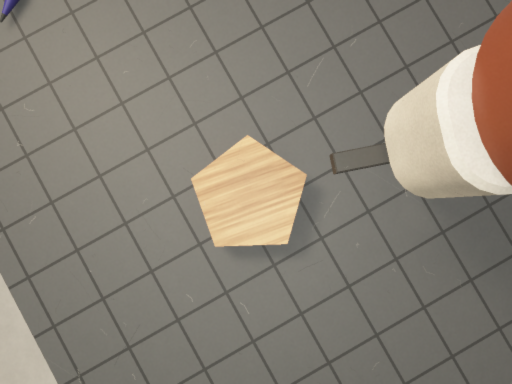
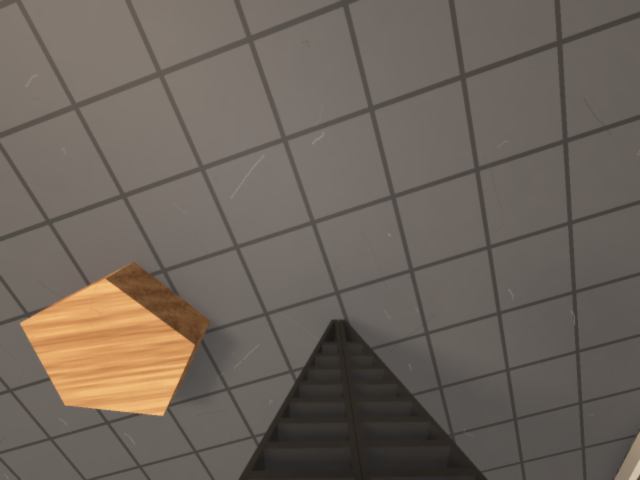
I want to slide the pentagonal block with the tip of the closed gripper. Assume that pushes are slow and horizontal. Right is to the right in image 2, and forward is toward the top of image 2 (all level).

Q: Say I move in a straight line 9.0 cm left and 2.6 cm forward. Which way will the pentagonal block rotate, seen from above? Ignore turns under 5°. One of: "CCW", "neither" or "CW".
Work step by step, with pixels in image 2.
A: The push goes from (338, 329) to (127, 278).
In image 2, it goes mostly left.
The center of mass is at (124, 343). Projected to the push's height, it's at (130, 337).
The push's line passes above the center of mass.
Pushing left, above the center of mass, turns it counterclockwise.
Answer: CCW
